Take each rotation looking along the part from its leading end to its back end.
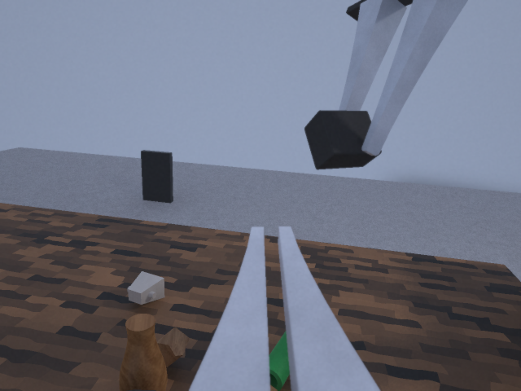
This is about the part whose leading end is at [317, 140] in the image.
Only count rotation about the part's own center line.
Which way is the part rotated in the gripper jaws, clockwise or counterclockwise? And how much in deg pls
Counterclockwise, 30°
